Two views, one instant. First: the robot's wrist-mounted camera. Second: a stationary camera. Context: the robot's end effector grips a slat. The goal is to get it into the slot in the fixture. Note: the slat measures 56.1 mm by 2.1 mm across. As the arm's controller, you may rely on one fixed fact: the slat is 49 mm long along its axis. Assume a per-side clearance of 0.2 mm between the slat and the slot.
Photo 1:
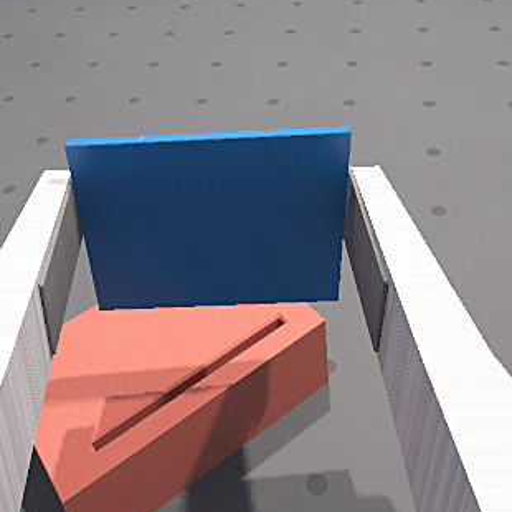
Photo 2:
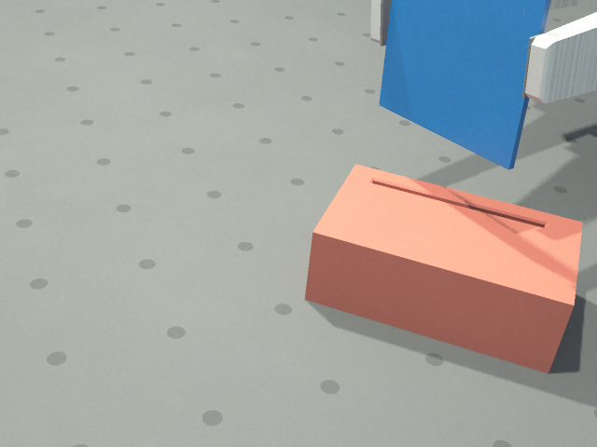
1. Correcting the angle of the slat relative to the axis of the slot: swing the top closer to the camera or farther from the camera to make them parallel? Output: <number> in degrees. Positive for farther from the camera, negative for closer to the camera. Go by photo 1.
2
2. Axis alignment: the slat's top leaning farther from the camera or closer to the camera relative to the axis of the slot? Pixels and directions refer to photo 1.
Closer
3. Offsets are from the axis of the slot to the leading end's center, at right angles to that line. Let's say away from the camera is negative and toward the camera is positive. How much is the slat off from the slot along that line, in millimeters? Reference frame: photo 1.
-2.8 mm
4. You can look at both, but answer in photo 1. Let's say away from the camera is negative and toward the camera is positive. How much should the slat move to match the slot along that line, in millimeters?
+2.8 mm
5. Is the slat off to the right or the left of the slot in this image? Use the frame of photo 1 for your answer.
The right
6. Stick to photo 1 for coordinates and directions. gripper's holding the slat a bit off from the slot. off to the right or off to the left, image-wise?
to the right
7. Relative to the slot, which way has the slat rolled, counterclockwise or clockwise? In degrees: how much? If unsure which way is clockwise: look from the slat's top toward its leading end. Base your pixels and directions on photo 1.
34° clockwise
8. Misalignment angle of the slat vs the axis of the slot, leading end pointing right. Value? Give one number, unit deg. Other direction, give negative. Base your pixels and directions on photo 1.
-4
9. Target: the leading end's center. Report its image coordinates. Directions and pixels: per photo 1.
(218, 302)
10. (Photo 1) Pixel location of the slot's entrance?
(193, 378)
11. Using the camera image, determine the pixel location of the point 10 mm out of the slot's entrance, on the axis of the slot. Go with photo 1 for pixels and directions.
(187, 352)
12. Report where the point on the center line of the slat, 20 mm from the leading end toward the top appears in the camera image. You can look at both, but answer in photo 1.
(214, 242)
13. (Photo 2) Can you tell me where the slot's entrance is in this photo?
(456, 202)
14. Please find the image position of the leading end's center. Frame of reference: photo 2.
(441, 134)
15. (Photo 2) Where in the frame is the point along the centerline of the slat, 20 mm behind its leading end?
(451, 73)
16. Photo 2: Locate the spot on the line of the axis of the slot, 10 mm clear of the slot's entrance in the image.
(463, 175)
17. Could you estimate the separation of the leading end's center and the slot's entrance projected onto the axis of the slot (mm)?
21.6
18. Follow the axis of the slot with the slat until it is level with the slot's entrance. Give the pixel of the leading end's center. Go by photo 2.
(428, 192)
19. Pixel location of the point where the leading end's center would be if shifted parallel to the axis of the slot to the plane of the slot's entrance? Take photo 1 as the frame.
(228, 360)
